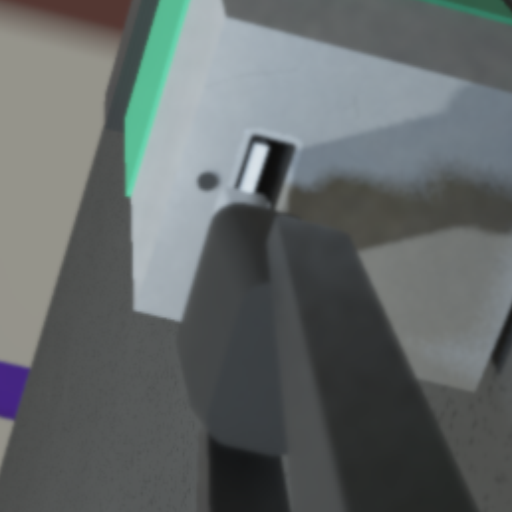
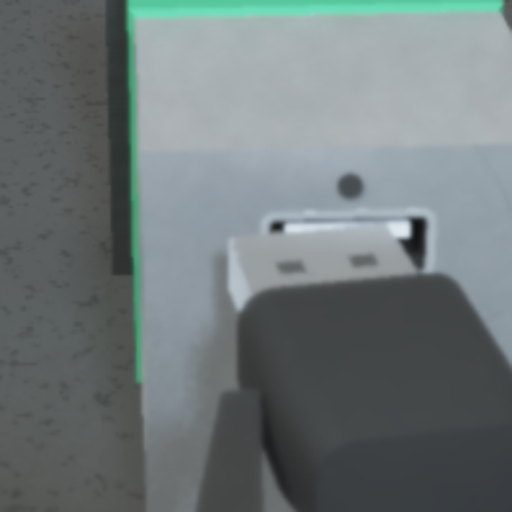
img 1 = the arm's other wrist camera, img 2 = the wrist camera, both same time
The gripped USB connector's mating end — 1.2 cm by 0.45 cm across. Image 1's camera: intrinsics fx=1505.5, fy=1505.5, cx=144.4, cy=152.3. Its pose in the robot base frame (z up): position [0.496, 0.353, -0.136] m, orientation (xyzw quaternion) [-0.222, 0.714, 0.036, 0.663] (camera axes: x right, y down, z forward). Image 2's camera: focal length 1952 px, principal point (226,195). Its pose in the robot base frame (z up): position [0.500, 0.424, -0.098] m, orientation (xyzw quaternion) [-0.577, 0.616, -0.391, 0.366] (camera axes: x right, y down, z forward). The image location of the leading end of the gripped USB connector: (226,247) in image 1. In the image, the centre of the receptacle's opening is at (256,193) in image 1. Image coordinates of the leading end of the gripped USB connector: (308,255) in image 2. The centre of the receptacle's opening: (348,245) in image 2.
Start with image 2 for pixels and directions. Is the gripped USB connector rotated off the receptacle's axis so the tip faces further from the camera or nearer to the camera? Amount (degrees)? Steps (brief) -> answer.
Tip at (308,255)
30 mm back along its center line: (423,481)
If it were straight, that would be at (355,482)
The difference has a component of 16.5 px further from the camera
At about 13.91 px/mm, that's 16.5 / 13.91 = 1.2 mm
Its tail end leans asin(1.2 / 30) = 2° that way, so its tip points nearer to the camera
Answer: 2 deg nearer
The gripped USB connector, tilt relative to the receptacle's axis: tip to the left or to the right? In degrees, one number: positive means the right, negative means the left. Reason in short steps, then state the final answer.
Tip at (308,255)
30 mm back along its center line: (423,481)
If it were straight, that would be at (355,482)
The difference has a component of 66.5 px to the right
At about 16.67 px/mm, that's 66.5 / 16.67 = 4.0 mm
Its tail end leans asin(4.0 / 30) = 8° that way, so its tip points to the left
Answer: -8
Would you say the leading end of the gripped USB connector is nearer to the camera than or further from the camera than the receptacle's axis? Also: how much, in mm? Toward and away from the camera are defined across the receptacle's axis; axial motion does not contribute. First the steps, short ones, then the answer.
Image 2: tip at (308,255), receptacle at (348,245)
Image 1: tip at (226,247), receptacle at (256,193)
Let g be the gap along the axis, d the offset away from image 2's camera, and s the offset to the right in image 2
s ≈ -3.1 mm
In image 2 it looks 0.0 mm out along the axis: 0.46 g + 0.89 d + 0.02 s = 0.0
In image 1 it looks -4.0 mm across the axis (right is positive): 0.96 d + 0.27 s = -4.0
Solving: g = 6.5 mm, d = -3.3 mm
Answer: 3.3 mm nearer
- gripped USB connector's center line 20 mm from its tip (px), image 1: (254,320)
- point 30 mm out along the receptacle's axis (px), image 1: (288,338)
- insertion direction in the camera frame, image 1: [-0.02, -0.37, 0.93]
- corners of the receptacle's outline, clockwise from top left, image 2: (269,219), (428,215), (425,271), (268,275)
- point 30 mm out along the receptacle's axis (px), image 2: (401,457)
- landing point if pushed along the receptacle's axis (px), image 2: (300,218)
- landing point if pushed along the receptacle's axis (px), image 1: (222,220)
